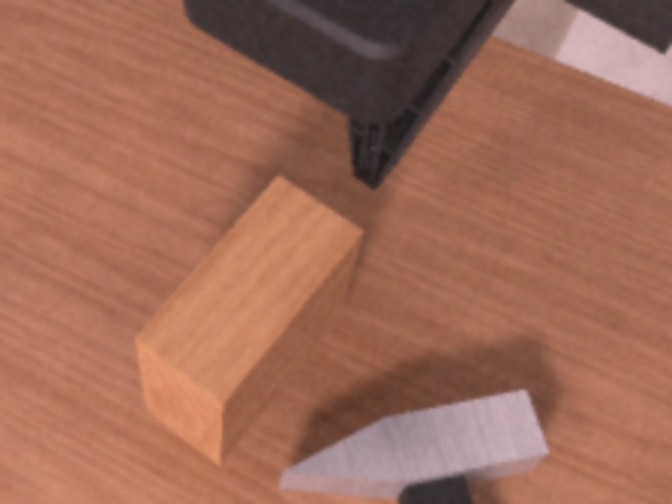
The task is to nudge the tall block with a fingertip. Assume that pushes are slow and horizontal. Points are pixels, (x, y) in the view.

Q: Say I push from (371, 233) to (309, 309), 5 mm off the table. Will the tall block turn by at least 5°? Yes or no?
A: No
